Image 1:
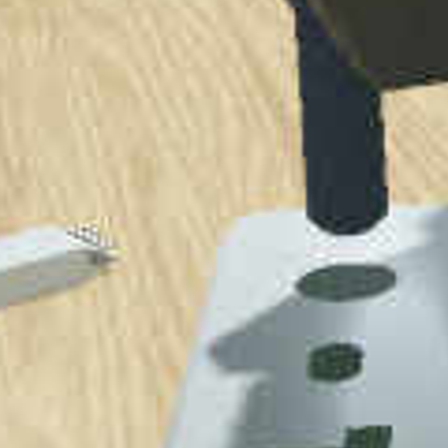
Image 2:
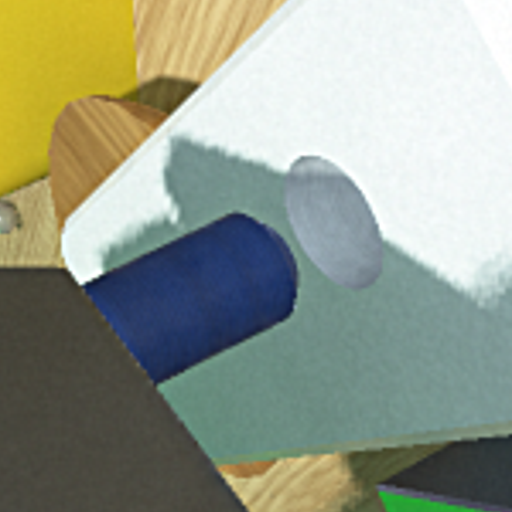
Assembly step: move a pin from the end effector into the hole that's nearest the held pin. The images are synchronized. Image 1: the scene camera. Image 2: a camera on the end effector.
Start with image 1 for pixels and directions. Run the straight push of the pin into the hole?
Yes. It's lined up and straight, so push it straight in.
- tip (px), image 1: [348, 226]
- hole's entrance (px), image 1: [346, 281]
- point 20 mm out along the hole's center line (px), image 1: [336, 109]
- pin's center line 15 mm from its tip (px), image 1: [340, 97]
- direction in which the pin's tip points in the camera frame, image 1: [0.05, 0.98, 0.17]
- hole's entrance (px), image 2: [331, 223]
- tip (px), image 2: [273, 259]
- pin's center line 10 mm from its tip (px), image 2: [161, 313]
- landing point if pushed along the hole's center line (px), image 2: [338, 226]
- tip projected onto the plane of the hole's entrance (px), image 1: [351, 279]
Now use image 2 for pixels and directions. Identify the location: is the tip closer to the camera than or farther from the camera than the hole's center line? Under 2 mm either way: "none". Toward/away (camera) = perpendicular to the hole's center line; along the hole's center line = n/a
none
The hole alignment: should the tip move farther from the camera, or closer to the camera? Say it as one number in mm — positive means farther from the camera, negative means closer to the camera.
0.7
